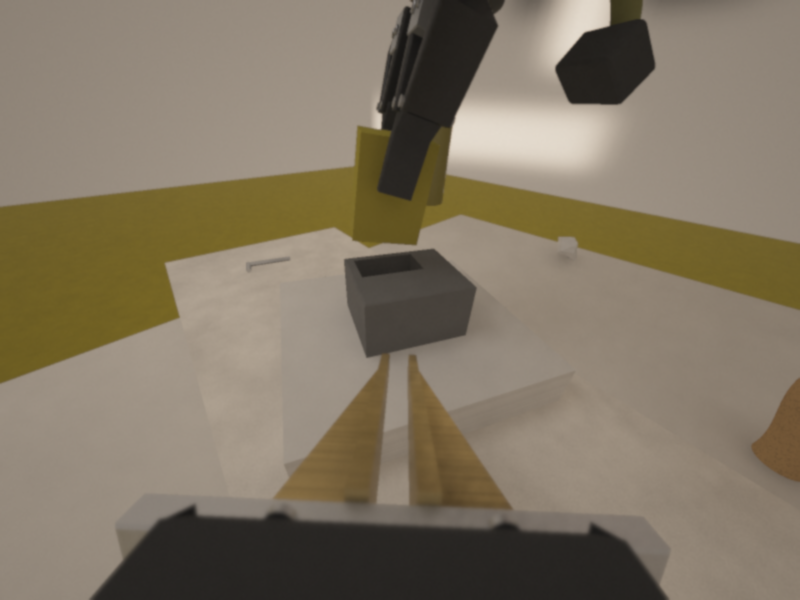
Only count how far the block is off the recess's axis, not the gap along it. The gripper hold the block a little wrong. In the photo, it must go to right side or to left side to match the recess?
Right side

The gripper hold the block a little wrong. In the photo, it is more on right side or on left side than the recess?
Left side

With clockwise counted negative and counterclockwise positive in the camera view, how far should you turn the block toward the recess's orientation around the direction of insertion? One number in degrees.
+8°

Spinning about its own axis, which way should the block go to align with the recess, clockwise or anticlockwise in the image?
It should go anticlockwise.

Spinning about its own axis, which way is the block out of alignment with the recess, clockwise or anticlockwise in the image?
It's out clockwise.

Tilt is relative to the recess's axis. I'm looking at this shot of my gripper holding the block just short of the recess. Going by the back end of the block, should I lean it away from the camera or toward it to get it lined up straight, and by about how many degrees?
Away from the camera, 3°

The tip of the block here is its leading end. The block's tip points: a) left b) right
a

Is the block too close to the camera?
No.

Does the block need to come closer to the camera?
Yes.
